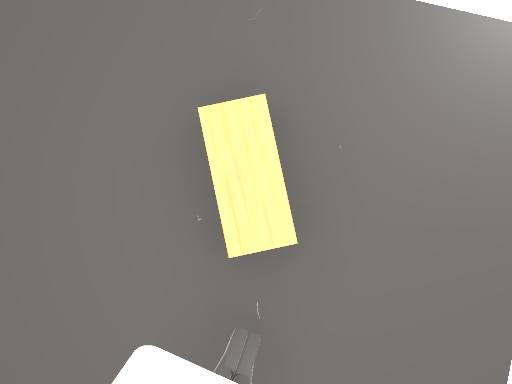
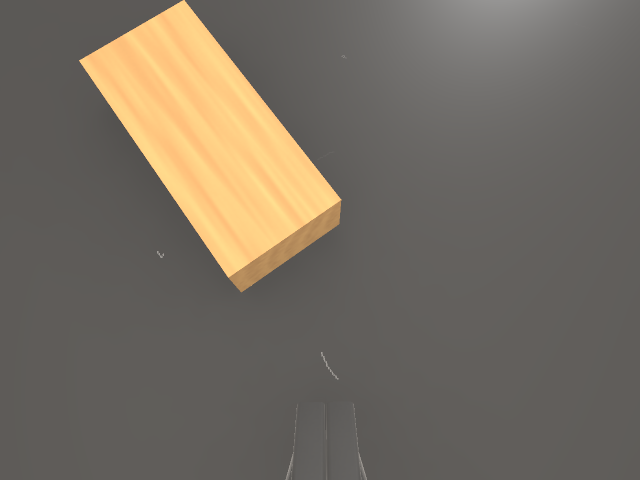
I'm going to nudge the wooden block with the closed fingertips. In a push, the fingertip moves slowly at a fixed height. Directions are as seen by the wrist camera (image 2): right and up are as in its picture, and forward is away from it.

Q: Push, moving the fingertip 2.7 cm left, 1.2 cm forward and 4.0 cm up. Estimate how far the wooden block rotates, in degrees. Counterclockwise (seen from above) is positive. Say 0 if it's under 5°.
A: -10

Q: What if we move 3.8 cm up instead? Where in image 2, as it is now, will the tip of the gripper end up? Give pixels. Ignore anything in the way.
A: (325, 252)

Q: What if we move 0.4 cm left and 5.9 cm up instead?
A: (306, 159)
